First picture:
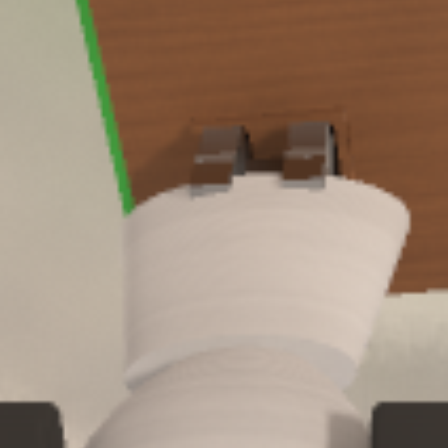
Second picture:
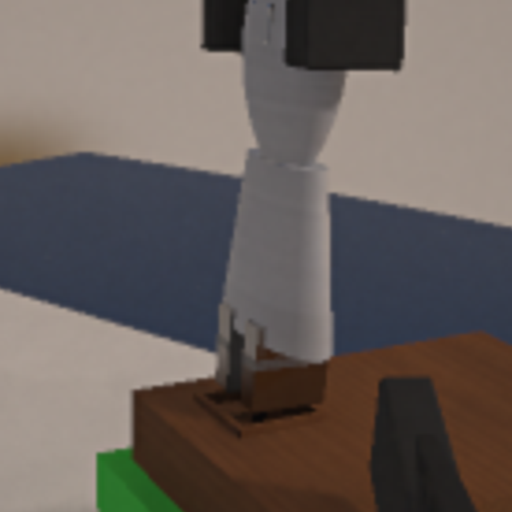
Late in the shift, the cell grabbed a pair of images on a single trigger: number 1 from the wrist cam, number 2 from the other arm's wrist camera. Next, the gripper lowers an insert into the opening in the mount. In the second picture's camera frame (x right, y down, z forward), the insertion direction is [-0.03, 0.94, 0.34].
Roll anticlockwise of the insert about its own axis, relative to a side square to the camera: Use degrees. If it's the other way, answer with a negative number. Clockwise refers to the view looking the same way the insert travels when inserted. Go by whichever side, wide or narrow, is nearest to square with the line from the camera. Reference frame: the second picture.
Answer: +30
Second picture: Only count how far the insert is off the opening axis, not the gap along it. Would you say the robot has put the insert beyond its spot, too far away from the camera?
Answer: Yes
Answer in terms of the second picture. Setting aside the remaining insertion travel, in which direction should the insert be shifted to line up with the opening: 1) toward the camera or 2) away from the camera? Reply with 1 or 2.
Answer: 1
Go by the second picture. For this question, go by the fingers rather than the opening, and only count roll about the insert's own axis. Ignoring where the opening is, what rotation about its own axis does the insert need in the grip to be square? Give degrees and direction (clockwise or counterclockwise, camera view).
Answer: 3° clockwise
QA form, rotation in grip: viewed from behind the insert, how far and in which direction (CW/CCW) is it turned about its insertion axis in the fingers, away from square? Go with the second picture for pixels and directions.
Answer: 3° CCW
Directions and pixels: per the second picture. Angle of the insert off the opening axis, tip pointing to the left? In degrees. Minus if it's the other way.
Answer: +1
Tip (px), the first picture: [273, 178]
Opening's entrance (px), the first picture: [279, 187]
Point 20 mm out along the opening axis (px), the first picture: [262, 282]
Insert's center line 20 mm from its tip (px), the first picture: [258, 270]
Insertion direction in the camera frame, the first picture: [0.01, -0.54, 0.84]
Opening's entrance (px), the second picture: [260, 402]
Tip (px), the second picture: [268, 393]
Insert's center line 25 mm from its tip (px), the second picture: [280, 245]
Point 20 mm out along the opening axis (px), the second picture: [265, 284]
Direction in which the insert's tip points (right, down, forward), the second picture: [-0.05, 0.94, 0.34]
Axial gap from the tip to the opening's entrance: 1.2 mm
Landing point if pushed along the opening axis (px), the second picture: [268, 400]
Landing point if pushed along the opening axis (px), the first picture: [274, 173]
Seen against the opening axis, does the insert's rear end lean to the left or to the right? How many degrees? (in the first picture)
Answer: 0°
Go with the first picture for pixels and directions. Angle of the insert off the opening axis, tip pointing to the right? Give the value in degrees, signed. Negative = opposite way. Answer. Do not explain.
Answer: 0
